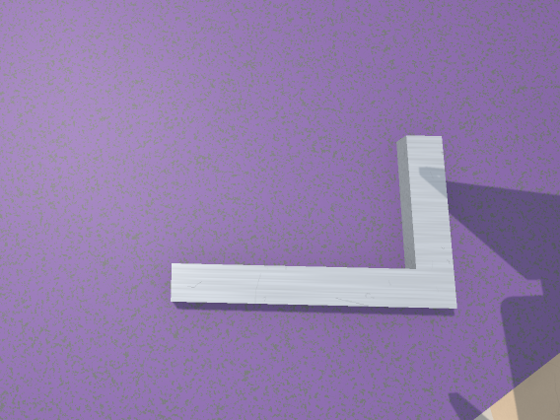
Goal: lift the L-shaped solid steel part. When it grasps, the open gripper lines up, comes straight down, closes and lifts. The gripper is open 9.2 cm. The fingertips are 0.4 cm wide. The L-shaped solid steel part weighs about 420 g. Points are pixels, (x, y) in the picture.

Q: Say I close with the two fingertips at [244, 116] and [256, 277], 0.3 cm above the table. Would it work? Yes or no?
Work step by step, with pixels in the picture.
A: Way in: a finger hits the L-shaped solid steel part at [262, 284].
Answer: No
